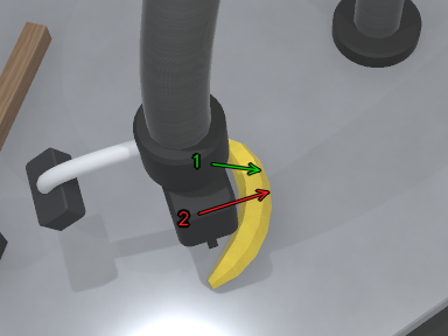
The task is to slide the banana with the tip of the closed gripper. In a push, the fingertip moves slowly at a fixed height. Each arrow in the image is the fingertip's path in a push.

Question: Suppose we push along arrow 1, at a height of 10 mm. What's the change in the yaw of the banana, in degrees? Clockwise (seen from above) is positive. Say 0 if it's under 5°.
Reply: 23
